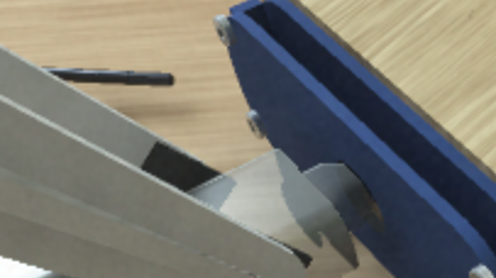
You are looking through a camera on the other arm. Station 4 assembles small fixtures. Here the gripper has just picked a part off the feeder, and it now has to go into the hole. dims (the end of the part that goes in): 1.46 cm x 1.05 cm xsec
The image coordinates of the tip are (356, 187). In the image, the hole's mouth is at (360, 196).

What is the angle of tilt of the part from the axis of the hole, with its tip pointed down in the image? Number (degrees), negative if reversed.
0

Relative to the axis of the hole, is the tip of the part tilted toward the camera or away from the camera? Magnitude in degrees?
toward, 1 deg
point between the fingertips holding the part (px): (250, 251)
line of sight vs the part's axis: 75 deg

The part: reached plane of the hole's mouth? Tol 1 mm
yes
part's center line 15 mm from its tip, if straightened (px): (284, 224)
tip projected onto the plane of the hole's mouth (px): (357, 187)
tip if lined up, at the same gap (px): (359, 197)
